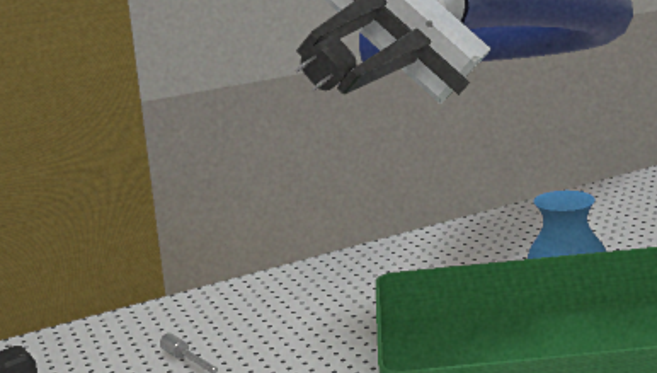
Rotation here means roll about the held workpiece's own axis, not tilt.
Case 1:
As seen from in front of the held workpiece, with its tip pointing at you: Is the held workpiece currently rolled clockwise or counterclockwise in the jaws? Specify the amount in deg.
clockwise, 7.6°
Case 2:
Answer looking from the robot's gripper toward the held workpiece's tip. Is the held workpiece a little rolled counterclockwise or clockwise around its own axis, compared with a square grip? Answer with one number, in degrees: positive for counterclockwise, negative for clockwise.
7.6
